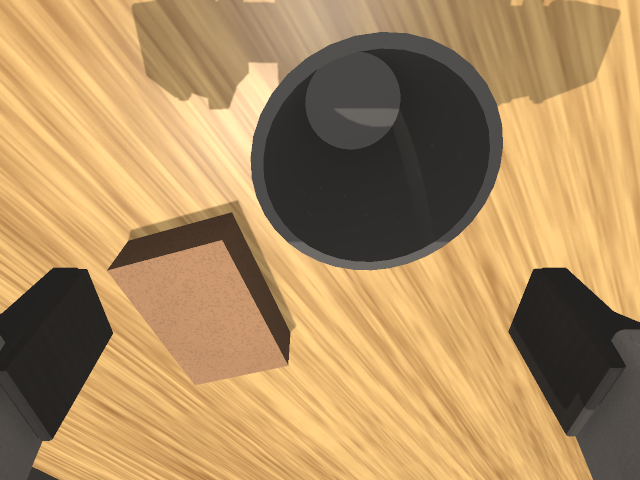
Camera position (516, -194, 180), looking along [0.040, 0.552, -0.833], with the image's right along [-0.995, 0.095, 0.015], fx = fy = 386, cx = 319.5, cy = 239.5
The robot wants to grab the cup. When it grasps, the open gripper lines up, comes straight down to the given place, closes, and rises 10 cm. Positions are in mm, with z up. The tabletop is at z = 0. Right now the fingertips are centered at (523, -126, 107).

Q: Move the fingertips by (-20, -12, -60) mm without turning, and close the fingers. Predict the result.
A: It's held firmly, and lifts cleanly.

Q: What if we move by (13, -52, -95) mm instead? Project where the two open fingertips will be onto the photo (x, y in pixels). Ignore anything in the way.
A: (128, 37) and (403, 40)
